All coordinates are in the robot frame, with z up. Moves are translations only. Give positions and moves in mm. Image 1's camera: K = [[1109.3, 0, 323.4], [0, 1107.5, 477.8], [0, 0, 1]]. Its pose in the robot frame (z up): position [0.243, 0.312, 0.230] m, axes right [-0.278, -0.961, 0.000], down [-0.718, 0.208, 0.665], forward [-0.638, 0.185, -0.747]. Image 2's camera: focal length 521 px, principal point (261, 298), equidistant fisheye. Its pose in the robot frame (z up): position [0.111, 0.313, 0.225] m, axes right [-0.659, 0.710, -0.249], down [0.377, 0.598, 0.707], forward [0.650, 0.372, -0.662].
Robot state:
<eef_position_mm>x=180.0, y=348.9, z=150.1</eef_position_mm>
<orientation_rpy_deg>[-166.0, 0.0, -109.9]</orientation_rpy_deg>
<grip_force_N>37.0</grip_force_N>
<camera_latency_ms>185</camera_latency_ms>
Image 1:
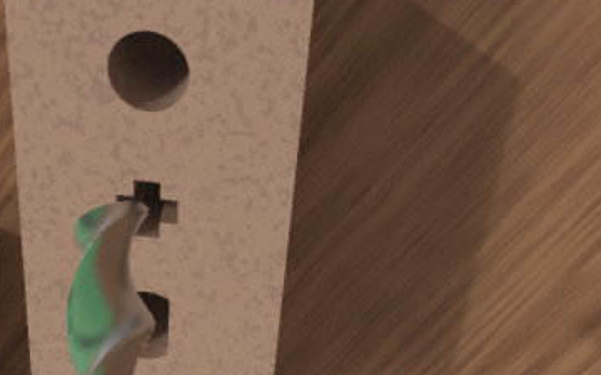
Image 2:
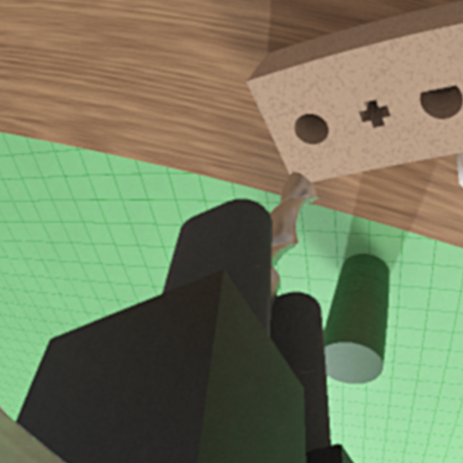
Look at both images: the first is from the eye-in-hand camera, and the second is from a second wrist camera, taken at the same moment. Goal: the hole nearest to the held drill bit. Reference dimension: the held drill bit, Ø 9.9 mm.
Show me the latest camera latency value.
185 ms
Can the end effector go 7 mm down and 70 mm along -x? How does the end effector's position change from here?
x=-70.0, y=0.0, z=-7.0
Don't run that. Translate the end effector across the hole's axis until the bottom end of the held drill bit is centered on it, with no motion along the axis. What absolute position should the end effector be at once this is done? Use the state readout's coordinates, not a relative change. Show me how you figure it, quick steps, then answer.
Now at x=180.0, y=348.9, z=150.1
Move by x=4.0, y=-2.0, z=0.0
x: 180.0 + 4.0 = 184.0
y: 348.9 - 2.0 = 346.9
z: 150.1 + 0.0 = 150.1
=> x=184.0, y=346.9, z=150.1
